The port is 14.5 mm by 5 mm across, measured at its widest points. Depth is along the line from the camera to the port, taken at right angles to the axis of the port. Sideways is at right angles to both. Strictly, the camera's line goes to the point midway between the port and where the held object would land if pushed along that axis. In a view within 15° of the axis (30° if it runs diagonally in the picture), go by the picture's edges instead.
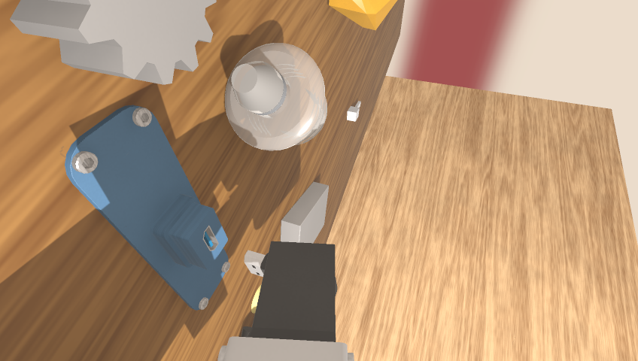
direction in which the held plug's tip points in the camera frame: [-0.93, -0.17, 0.32]
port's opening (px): [210, 239]
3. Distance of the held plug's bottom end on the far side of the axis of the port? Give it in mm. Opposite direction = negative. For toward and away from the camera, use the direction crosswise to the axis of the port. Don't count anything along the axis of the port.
-1.7
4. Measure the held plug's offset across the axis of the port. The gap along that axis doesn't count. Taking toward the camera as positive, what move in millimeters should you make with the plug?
-1.7 mm
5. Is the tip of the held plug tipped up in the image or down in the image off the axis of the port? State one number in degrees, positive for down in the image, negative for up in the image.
2.0
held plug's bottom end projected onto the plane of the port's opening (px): [204, 247]
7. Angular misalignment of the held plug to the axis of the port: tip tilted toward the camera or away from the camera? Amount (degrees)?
away, 5.0 degrees
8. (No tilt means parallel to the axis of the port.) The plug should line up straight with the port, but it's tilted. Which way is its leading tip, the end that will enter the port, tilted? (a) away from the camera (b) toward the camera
a
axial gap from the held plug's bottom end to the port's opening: 22.5 mm
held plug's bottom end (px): [249, 262]
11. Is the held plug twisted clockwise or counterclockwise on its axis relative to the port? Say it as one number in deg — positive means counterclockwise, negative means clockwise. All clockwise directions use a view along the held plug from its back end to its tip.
1.4
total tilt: 5.4 degrees
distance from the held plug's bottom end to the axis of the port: 4.1 mm
